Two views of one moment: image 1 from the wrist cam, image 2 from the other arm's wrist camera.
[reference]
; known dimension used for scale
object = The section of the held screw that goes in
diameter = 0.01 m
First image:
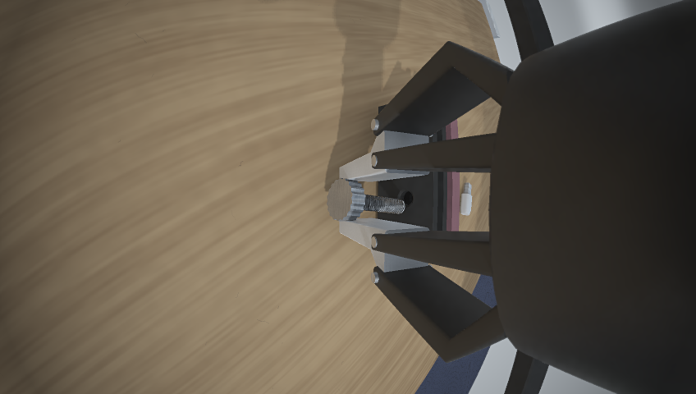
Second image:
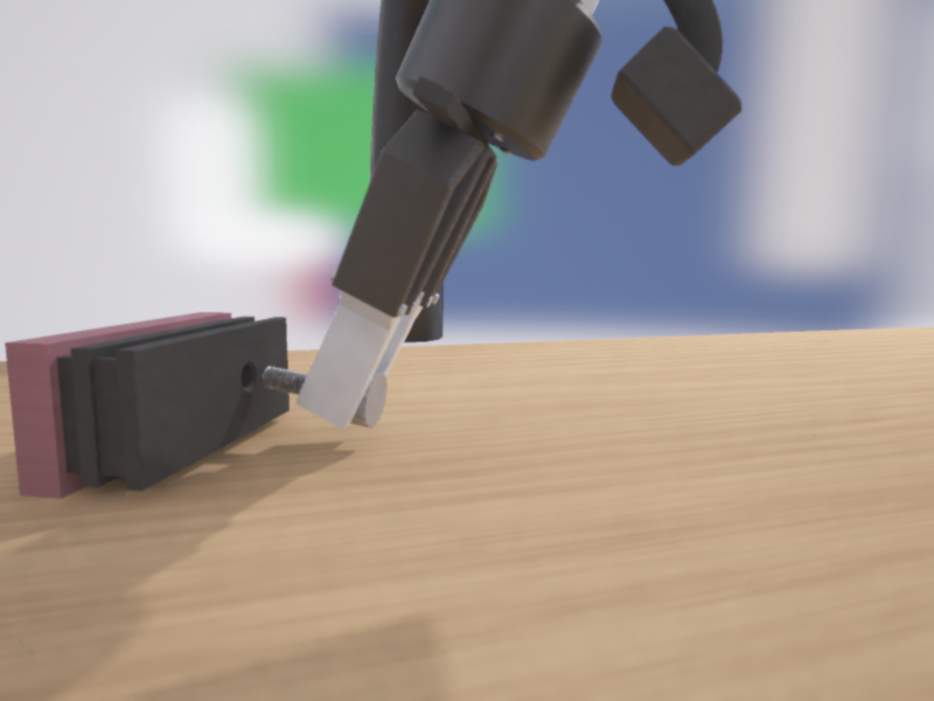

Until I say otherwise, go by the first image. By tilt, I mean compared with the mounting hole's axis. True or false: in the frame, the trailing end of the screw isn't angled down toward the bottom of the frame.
True
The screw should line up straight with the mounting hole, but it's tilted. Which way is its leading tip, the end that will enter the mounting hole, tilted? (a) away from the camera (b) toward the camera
b
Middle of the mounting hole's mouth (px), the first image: (405, 198)
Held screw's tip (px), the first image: (399, 206)
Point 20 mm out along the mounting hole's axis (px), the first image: (388, 197)
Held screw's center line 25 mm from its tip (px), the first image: (373, 203)
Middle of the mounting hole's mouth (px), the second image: (249, 376)
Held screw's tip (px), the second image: (267, 377)
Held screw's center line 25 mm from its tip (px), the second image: (319, 388)
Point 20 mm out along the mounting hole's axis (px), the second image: (292, 378)
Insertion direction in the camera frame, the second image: [-0.99, -0.03, 0.17]
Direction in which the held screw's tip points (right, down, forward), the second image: [-0.96, -0.18, 0.22]
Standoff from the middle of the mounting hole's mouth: 5.4 mm
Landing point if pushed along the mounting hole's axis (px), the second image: (255, 376)
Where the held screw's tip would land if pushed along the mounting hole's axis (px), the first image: (404, 206)
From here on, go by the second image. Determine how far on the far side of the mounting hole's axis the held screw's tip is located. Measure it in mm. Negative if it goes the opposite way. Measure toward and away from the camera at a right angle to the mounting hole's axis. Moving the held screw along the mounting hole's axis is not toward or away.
6.0
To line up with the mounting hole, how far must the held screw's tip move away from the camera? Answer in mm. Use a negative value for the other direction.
-6.0
